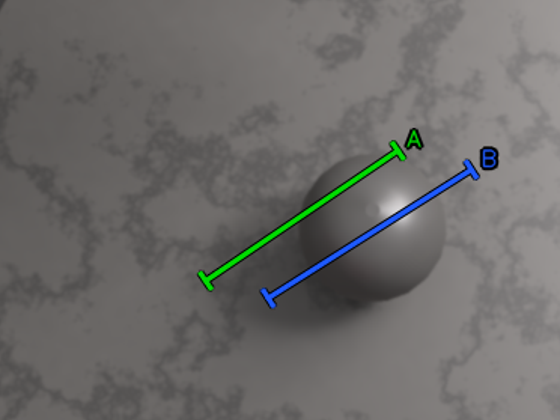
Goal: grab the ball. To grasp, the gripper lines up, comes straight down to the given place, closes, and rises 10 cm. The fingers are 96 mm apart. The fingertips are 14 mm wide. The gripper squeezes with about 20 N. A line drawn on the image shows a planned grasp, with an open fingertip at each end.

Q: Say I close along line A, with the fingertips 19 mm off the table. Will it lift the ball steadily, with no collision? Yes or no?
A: No
